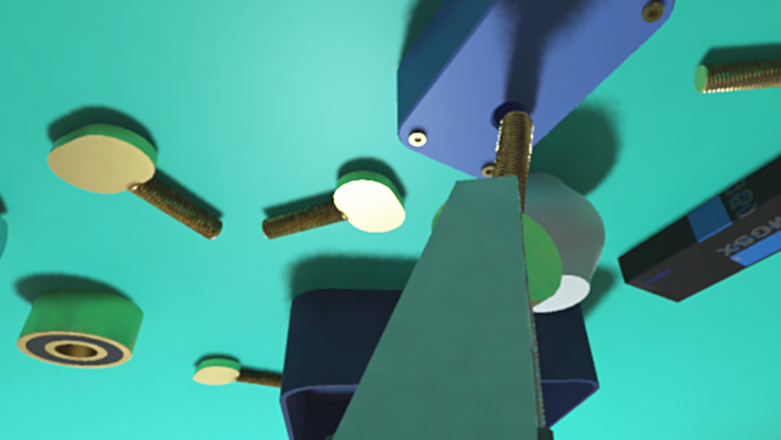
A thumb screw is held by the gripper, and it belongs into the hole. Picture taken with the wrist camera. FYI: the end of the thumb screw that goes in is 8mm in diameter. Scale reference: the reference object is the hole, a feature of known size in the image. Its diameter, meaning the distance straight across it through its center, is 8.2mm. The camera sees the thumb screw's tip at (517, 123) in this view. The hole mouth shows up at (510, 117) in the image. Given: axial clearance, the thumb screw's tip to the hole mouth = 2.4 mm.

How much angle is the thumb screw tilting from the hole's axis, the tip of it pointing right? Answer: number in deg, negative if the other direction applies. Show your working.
Tip at (517, 123)
10 mm back along its center line: (513, 149)
If it were straight, that would be at (523, 152)
The difference has a component of 9.0 px left
At about 4.29 px/mm, that's 9.0 / 4.29 = 2.1 mm
Its back end leans asin(2.1 / 10) = 12° that way, so its tip points right
Final answer: 12

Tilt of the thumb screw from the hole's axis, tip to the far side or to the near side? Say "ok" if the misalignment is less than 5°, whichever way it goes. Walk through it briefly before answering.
Tip at (517, 123)
10 mm back along its center line: (513, 149)
If it were straight, that would be at (523, 152)
The difference has a component of 4.0 px to the near side
At about 3.0 px/mm, that's 4.0 / 3.0 = 1.3 mm
Its back end leans asin(1.3 / 10) = 7° that way, so its tip points to the far side
Final answer: far side

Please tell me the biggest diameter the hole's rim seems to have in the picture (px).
33 px

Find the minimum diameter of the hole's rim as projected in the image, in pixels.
25 px

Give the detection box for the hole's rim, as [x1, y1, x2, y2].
[493, 103, 526, 129]

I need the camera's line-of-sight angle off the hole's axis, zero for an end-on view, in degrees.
42°

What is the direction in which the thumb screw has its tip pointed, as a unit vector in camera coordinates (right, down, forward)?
[0.12, -0.77, 0.63]

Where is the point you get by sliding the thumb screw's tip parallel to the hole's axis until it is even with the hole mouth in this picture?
(516, 116)
